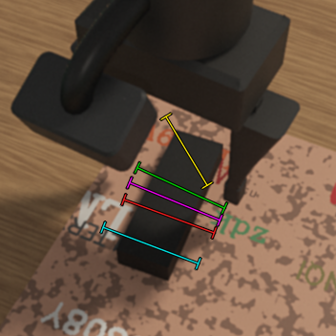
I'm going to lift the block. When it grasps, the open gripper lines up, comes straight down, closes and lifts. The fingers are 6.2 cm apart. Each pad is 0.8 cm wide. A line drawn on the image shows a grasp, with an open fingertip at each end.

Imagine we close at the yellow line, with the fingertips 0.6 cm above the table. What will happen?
A finger hits the block on the way in.
